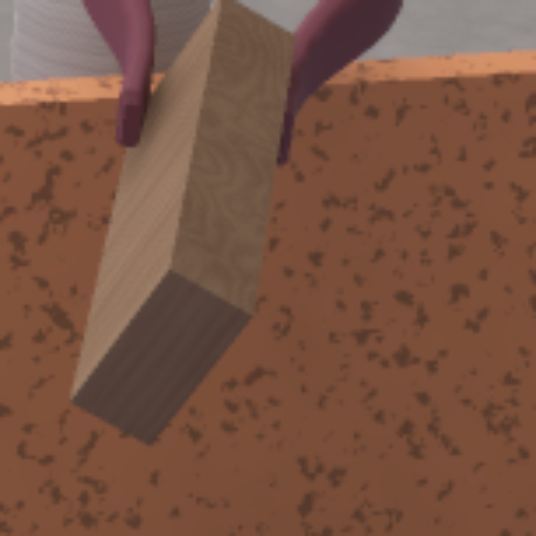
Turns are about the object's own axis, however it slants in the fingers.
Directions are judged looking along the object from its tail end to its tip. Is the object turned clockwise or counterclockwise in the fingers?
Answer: Counterclockwise
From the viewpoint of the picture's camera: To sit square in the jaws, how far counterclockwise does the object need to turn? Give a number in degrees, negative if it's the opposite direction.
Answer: 26
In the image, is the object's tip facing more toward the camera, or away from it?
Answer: Toward
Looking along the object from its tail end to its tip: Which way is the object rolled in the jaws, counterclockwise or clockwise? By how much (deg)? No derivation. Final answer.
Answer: Counterclockwise, 26°
